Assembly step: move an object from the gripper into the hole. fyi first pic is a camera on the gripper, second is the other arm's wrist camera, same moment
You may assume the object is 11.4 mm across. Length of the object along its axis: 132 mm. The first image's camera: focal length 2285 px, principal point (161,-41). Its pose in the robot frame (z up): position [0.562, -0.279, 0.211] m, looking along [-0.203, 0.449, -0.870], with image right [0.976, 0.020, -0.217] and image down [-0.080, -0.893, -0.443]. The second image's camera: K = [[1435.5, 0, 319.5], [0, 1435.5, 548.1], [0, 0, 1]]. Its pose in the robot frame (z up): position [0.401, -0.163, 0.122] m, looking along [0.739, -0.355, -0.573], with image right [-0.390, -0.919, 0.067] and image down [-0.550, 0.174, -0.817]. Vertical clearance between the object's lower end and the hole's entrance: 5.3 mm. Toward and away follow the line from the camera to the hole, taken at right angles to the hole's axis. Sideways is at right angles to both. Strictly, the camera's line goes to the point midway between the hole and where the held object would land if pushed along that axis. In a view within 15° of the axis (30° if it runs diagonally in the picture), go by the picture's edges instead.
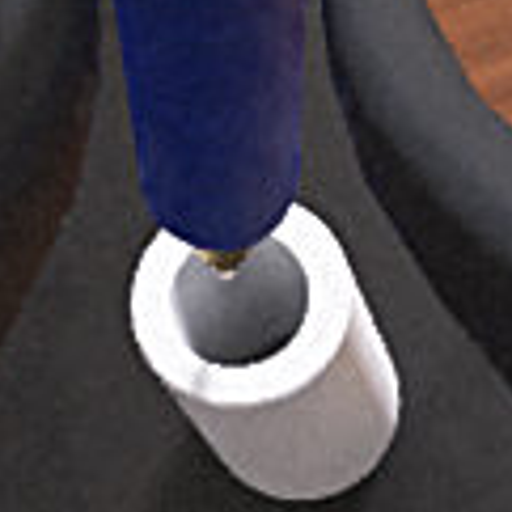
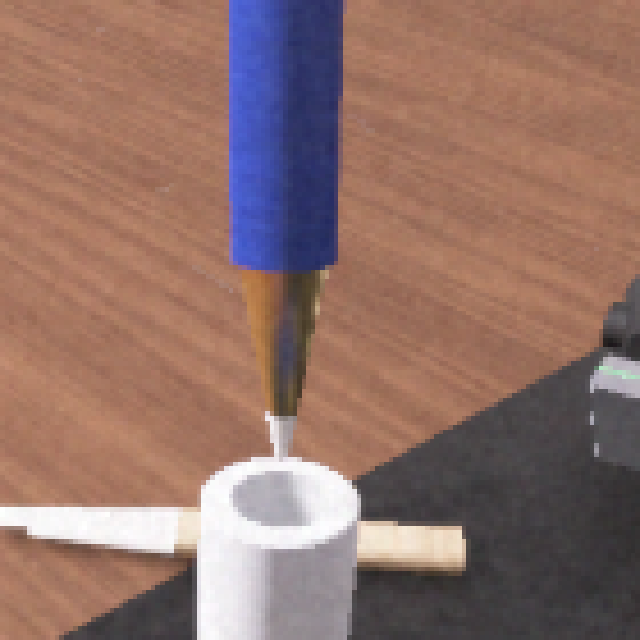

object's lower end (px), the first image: (225,273)
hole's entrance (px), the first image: (239,297)
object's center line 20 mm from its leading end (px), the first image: (220,190)
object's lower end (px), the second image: (281,460)
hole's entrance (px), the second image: (281,498)
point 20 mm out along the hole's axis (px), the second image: (291,342)
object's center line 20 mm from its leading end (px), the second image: (283,286)
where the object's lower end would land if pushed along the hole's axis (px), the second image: (279,499)
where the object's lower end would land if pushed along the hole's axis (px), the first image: (237,293)

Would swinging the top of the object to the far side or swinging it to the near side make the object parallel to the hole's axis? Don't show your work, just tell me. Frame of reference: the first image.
far side

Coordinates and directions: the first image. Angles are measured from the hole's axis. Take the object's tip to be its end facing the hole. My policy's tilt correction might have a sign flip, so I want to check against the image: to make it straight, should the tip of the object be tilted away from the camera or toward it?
The tip should be tilted toward the camera.

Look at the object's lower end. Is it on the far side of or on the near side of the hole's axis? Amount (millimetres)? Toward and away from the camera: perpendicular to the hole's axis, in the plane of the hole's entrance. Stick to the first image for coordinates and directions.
far side, 0.4 mm

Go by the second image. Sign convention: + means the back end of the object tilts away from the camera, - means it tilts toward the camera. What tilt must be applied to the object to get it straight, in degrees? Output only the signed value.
-10

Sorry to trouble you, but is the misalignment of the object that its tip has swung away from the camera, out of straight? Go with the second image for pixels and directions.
No
